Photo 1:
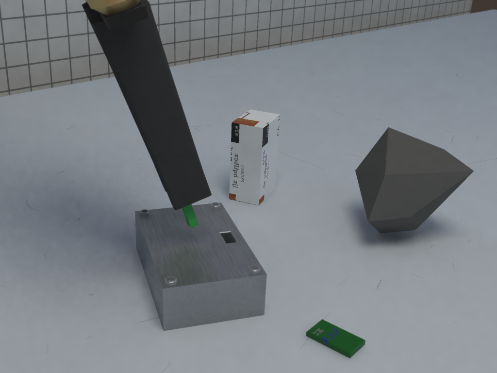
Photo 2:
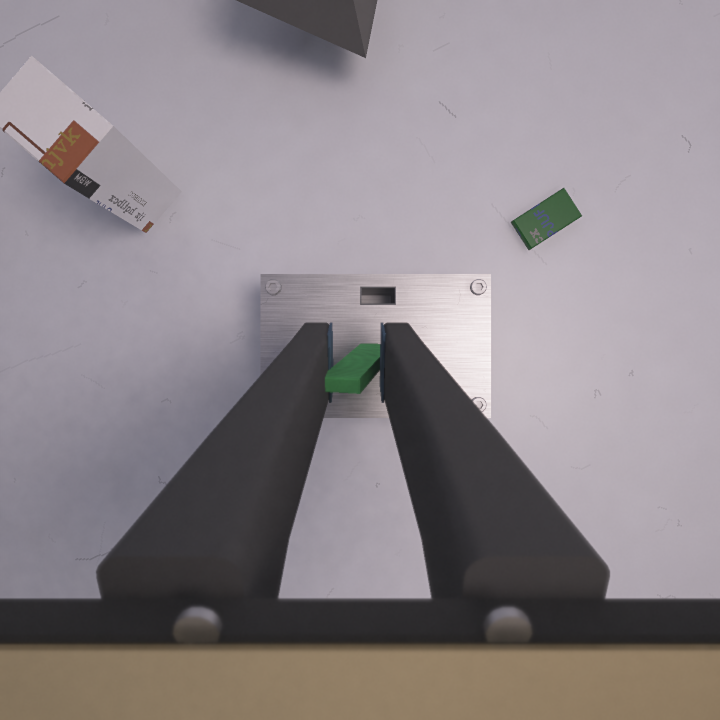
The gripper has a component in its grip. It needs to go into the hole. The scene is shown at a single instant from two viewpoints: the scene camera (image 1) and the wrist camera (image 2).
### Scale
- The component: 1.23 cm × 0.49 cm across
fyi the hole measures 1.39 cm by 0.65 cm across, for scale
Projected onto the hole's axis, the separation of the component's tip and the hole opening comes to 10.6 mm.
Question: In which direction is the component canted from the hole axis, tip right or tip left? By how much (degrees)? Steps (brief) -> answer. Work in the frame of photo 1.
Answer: Tip at (193, 225)
10 mm back along its center line: (187, 210)
If it were straight, that would be at (193, 210)
The difference has a component of 5.3 px left
At about 1.66 px/mm, that's 5.3 / 1.66 = 3.2 mm
Its top leans asin(3.2 / 10) = 19° that way, so its tip points right
Answer: Right, 19 deg
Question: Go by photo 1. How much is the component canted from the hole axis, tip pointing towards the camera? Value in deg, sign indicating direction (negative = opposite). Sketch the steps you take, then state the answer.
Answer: Tip at (193, 225)
10 mm back along its center line: (187, 210)
If it were straight, that would be at (193, 210)
The difference has a component of 1.4 px farther from the camera
At about 0.74 px/mm, that's 1.4 / 0.74 = 1.9 mm
Its top leans asin(1.9 / 10) = 11° that way, so its tip points closer to the camera
Answer: 11
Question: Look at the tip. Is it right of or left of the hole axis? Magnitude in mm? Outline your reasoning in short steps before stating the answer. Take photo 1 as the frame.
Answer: Tip at (193, 225), hole at (228, 237)
Gap along the axis ≈ 10.6 mm
Pushed straight in, it lands at (192, 240)
Its miss has a component of 35.5 px left
Scale that way ≈ 1.61 px/mm
Offset = 35.5 / 1.61 = 22.0 mm
Answer: Left, 22.0 mm
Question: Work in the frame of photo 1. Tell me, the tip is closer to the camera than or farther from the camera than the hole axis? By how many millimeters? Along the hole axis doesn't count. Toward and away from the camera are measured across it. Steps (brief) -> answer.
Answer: Tip at (193, 225), hole at (228, 237)
Gap along the axis ≈ 10.6 mm
Pushed straight in, it lands at (192, 240)
Its miss has a component of 3.9 px closer to the camera
Scale that way ≈ 0.79 px/mm
Offset = 3.9 / 0.79 = 4.9 mm
Answer: Closer, 4.9 mm
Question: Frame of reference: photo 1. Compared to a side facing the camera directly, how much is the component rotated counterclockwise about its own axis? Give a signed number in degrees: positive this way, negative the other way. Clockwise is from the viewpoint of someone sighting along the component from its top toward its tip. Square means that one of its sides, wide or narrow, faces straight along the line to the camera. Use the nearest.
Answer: 7
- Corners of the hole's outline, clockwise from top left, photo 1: (220, 232), (230, 231), (236, 241), (226, 243)
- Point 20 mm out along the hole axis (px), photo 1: (229, 208)
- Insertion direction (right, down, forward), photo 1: [-0.04, 0.91, 0.41]
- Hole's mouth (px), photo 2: (378, 295)
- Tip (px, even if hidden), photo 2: (376, 349)
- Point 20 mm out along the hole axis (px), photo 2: (380, 288)
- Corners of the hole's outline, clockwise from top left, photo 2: (361, 287), (394, 287), (394, 303), (361, 303)
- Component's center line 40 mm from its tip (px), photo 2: (346, 379)
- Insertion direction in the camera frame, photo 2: [0.00, 0.00, 1.00]
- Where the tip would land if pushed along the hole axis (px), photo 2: (375, 350)
